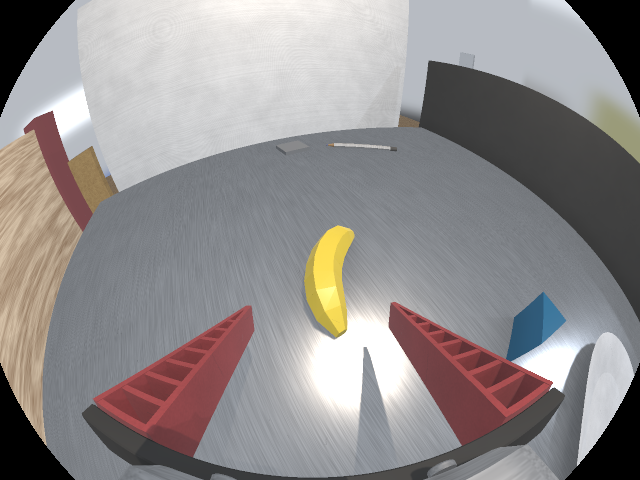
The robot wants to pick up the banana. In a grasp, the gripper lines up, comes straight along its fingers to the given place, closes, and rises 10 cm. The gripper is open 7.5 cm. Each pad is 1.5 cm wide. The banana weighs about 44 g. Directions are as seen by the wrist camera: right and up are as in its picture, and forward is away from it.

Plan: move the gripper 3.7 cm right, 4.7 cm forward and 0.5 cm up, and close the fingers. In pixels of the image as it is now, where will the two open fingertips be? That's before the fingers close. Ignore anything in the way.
(321, 291) and (415, 286)

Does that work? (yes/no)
no
